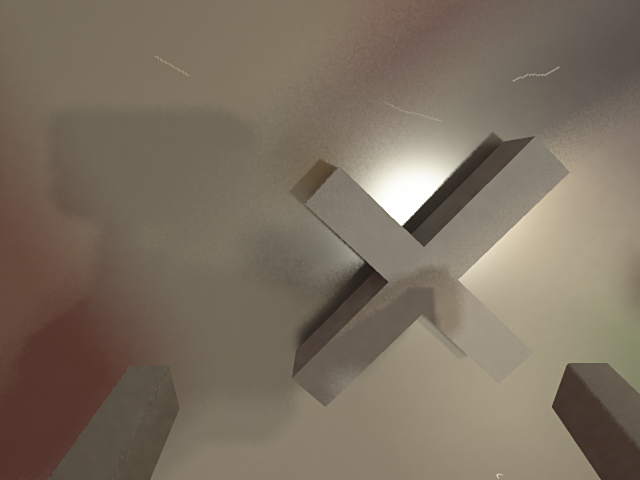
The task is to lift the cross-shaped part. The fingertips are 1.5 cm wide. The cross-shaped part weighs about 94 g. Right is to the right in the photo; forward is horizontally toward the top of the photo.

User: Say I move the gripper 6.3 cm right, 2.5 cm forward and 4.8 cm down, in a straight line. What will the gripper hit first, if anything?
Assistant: Nothing
